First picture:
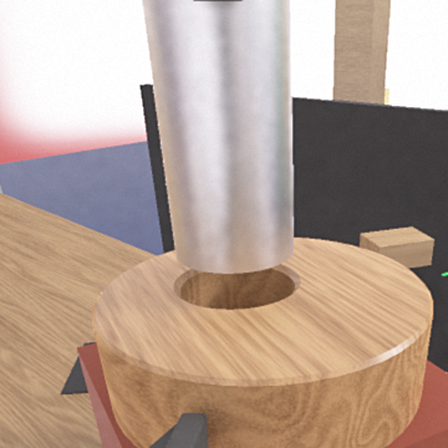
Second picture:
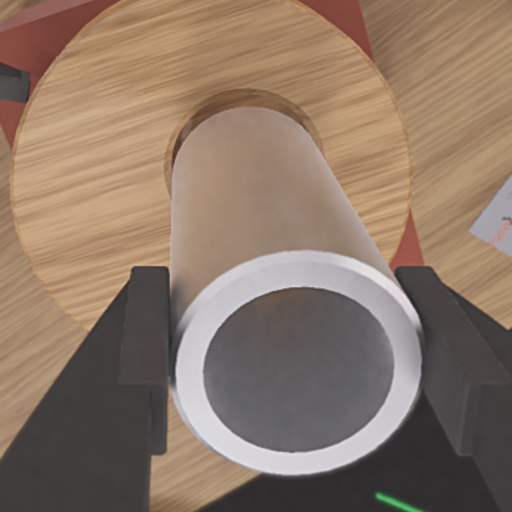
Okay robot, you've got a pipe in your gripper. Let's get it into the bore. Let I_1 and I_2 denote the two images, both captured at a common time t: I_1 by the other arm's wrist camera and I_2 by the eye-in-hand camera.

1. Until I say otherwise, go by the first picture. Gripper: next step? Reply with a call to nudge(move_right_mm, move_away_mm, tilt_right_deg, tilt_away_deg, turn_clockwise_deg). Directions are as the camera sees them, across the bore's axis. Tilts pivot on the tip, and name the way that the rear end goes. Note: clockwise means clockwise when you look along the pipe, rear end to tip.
nudge(0.0, 0.0, 0, 0, 0)

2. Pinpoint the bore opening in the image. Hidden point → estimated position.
[237, 281]

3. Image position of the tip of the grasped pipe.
[235, 251]

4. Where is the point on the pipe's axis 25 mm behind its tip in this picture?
[229, 174]

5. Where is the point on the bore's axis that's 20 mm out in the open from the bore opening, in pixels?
[233, 225]

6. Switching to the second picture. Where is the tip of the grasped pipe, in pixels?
[247, 180]

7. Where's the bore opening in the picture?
[244, 167]

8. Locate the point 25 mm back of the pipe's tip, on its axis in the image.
[256, 215]

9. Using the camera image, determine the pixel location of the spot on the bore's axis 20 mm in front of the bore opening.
[250, 192]

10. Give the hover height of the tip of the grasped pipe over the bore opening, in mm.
11

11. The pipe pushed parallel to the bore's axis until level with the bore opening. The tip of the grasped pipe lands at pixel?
[244, 167]

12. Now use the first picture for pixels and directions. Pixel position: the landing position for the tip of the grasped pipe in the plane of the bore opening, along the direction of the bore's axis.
[237, 281]
